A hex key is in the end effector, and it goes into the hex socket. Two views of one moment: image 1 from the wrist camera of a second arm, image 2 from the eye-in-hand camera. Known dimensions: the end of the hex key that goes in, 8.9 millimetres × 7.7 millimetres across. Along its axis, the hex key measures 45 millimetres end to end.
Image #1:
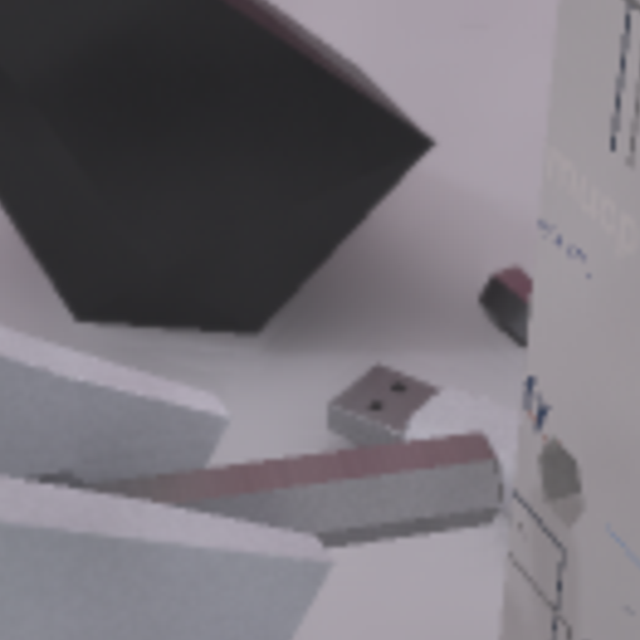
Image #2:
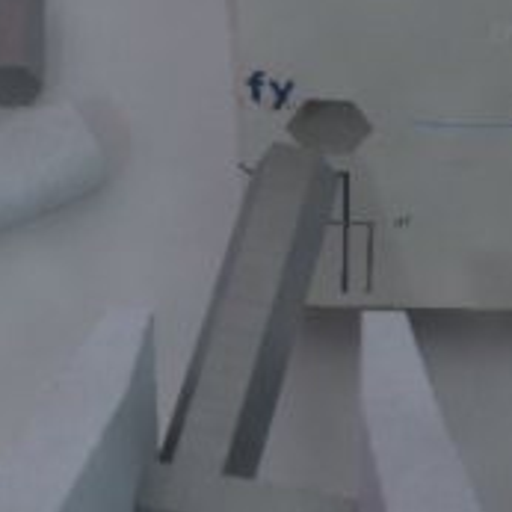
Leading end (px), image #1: [491, 477]
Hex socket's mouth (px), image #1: [560, 483]
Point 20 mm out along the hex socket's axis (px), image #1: [372, 535]
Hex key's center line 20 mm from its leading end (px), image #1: [286, 506]
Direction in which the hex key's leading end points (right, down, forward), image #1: [0.96, -0.17, 0.24]
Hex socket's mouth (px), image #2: [329, 128]
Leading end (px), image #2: [298, 168]
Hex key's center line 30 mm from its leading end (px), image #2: [224, 411]
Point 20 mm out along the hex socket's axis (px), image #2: [323, 280]
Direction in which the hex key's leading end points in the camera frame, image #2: [0.22, -0.82, 0.52]
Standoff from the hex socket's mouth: 6 mm
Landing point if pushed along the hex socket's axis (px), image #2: [300, 124]
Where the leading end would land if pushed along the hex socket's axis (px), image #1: [546, 462]
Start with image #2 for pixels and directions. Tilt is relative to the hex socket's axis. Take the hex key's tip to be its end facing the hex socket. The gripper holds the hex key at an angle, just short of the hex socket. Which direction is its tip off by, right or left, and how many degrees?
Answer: Right, 10.9 degrees
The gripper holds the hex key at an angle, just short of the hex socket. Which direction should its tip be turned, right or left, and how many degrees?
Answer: Left, 10.9 degrees
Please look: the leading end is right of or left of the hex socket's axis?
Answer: Left
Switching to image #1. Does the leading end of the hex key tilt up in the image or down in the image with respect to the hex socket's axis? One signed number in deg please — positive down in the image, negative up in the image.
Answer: 7.0
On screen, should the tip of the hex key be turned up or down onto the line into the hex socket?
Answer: up
